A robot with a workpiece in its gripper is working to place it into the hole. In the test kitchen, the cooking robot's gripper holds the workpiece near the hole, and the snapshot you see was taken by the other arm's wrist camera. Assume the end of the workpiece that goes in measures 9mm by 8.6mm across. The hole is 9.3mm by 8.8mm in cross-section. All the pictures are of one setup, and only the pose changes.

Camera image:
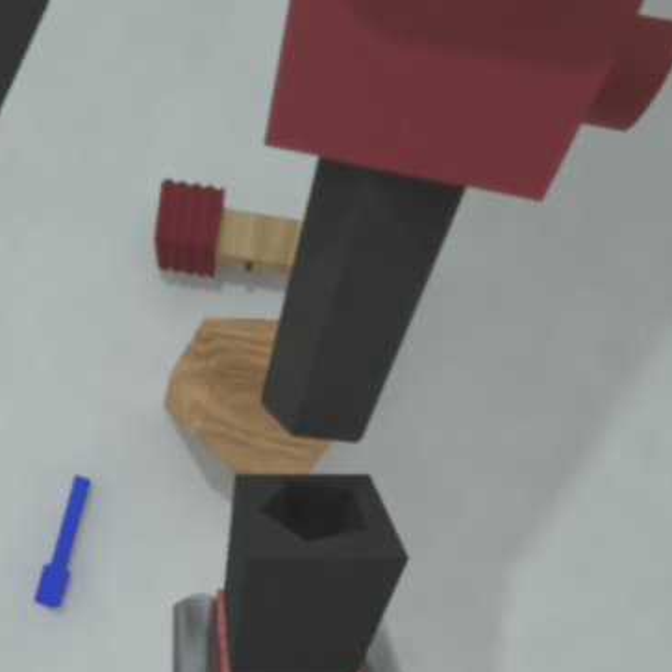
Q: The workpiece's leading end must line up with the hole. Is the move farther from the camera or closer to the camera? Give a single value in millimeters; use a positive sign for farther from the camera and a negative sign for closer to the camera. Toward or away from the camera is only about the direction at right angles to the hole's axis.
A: -3.0
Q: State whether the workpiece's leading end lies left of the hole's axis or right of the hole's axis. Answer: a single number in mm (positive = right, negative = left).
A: -1.7
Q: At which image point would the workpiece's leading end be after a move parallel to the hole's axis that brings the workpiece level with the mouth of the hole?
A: [300, 488]
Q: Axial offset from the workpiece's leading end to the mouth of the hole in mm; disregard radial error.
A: 6.3 mm

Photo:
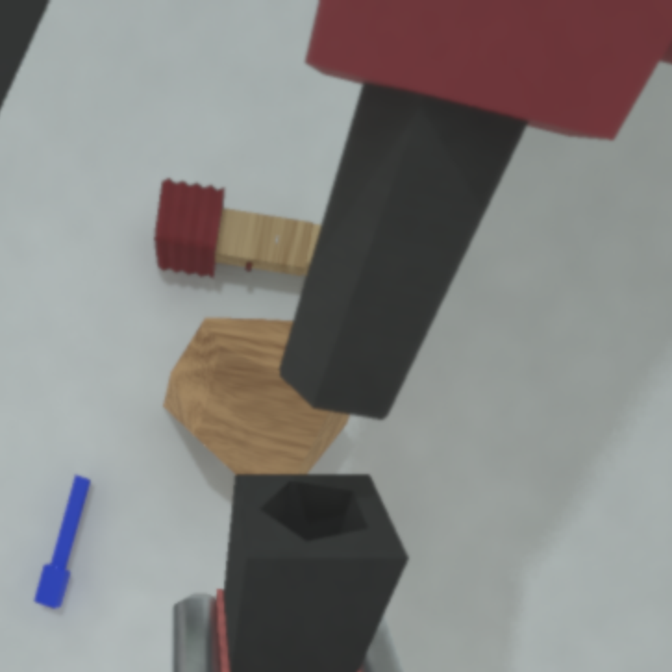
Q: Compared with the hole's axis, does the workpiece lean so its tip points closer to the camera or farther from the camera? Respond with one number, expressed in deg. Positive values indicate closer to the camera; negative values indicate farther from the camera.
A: 3
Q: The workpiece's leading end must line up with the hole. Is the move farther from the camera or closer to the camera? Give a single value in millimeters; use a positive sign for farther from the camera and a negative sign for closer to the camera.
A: -1.8
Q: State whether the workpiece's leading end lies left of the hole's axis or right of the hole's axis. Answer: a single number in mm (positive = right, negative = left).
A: -0.5
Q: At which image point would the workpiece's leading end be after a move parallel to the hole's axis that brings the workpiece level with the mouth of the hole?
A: [312, 497]
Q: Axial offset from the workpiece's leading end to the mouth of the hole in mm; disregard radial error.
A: 8.8 mm

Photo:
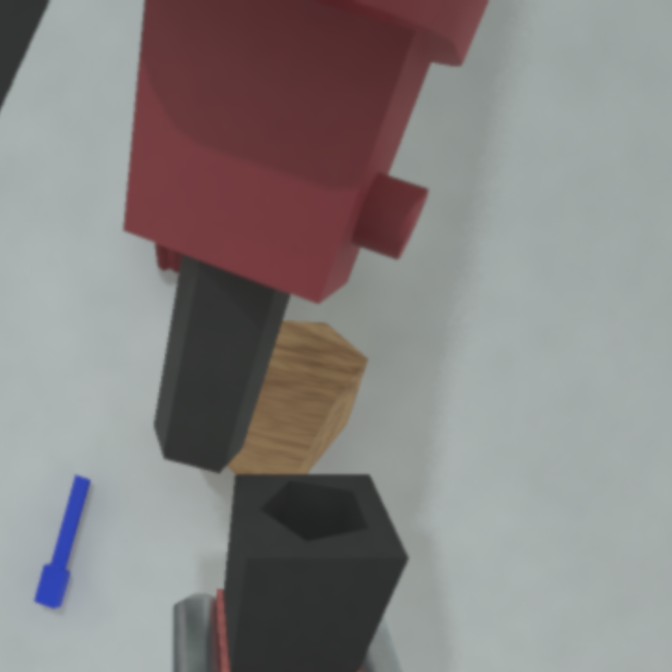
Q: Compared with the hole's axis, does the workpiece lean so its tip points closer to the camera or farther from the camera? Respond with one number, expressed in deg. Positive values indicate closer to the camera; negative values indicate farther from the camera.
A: 2
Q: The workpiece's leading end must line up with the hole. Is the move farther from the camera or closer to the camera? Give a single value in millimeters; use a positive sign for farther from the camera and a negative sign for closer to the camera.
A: -6.9
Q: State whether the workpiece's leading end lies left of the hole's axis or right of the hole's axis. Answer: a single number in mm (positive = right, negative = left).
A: -11.5
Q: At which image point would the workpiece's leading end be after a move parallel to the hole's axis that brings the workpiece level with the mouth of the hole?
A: [195, 458]
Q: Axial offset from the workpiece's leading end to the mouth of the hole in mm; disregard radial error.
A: 1.0 mm

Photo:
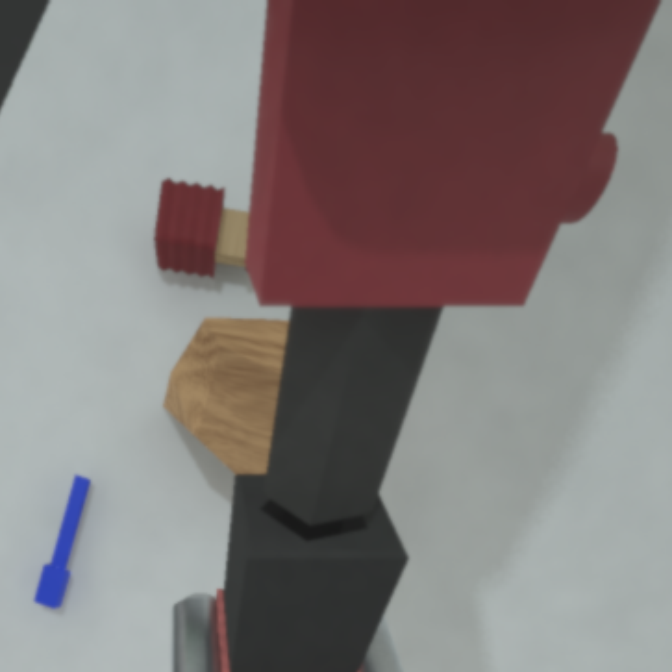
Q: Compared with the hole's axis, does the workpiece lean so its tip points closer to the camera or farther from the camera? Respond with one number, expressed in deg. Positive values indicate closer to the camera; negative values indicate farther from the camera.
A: 0
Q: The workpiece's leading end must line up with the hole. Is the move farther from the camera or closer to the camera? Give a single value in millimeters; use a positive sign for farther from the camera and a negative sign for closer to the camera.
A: 0.0
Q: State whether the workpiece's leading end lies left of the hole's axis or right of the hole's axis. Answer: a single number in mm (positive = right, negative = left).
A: 0.0
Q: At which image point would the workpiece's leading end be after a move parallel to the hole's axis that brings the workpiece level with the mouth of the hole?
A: [315, 509]
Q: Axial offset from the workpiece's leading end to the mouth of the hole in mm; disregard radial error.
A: 1.3 mm

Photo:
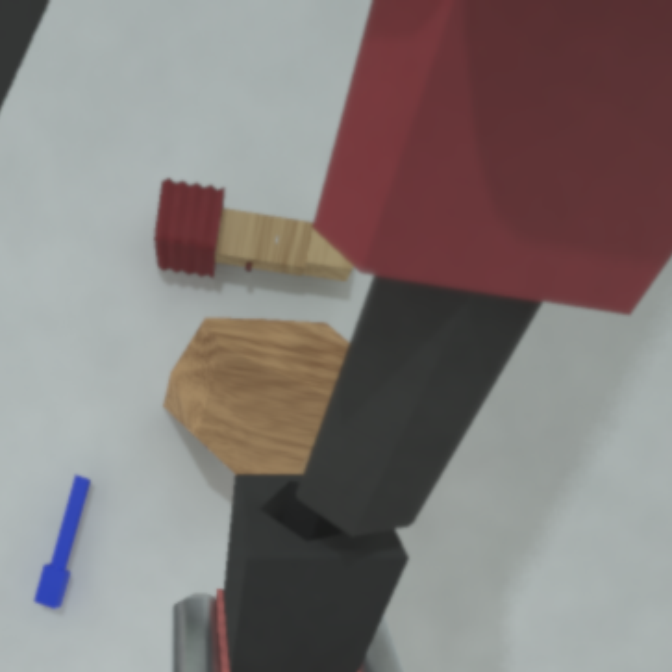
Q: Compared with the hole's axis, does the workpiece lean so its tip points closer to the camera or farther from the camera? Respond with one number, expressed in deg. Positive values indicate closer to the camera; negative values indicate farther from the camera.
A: 3
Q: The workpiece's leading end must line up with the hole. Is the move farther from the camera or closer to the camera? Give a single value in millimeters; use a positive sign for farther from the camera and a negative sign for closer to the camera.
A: 3.0
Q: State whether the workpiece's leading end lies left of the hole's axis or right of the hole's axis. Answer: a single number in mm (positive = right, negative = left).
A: 2.8
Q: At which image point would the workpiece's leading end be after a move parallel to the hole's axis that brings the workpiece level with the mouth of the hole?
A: [342, 534]
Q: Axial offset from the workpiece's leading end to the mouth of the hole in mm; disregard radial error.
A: 2.9 mm

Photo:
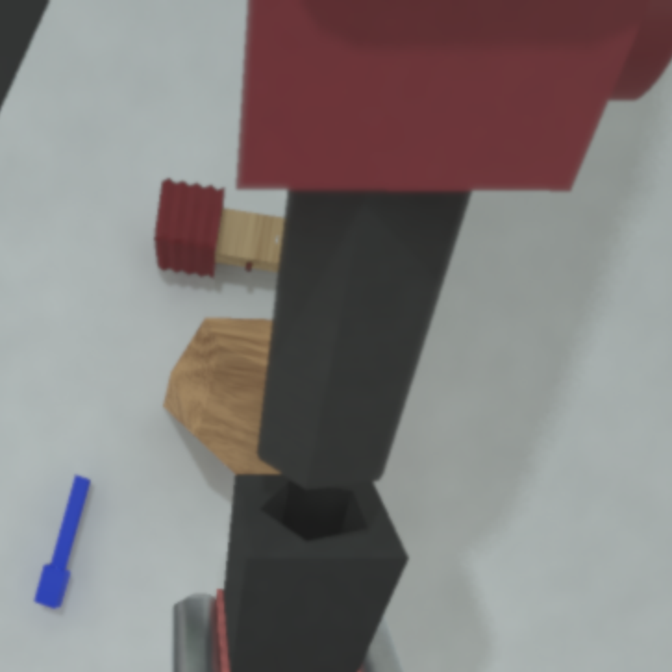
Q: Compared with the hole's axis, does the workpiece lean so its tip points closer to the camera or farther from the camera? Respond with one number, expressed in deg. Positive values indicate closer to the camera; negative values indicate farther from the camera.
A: 3
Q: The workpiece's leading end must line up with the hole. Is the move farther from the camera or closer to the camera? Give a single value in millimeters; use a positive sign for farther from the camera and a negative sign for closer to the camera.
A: 3.6
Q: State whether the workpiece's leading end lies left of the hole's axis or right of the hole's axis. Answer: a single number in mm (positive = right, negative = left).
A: -0.4
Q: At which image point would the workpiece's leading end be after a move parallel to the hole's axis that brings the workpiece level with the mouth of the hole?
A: [304, 531]
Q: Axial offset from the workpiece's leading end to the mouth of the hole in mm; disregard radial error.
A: 6.1 mm

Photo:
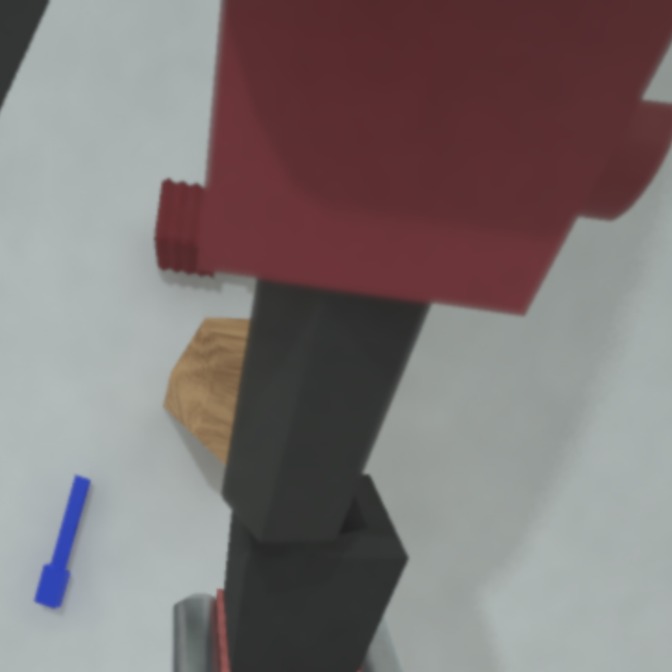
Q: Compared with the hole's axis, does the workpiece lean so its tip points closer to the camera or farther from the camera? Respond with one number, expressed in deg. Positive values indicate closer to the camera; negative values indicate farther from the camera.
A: -1
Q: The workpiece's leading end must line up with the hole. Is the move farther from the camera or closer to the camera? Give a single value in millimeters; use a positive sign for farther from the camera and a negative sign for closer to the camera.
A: 6.5
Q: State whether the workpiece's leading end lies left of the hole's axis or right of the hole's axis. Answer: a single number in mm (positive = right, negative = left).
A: -2.5
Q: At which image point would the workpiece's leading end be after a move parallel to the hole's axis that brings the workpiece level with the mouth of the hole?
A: [275, 548]
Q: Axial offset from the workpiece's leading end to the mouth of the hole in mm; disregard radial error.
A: 3.5 mm

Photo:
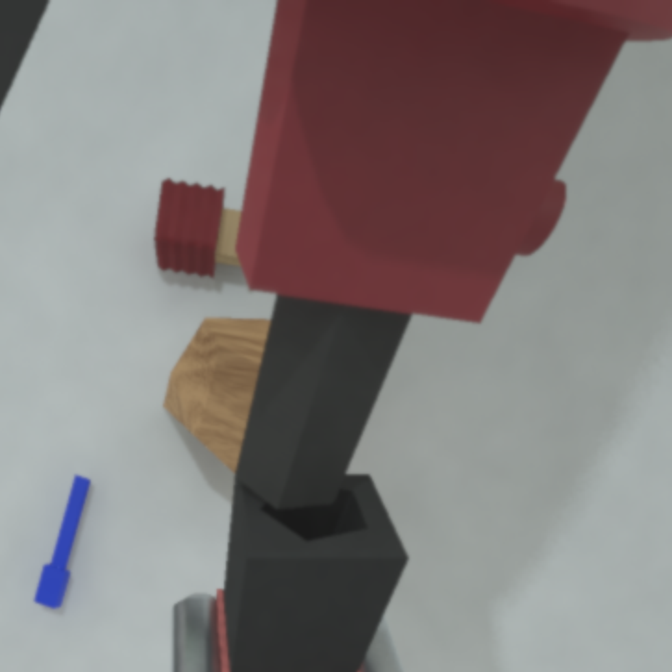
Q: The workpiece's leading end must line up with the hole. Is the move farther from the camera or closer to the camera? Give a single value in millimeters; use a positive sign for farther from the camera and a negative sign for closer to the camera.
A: -2.4
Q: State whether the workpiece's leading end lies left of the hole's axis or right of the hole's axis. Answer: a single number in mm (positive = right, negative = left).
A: -3.0
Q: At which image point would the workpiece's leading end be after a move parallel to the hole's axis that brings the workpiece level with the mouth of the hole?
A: [284, 489]
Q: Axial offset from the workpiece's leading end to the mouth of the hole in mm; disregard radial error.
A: 0.6 mm
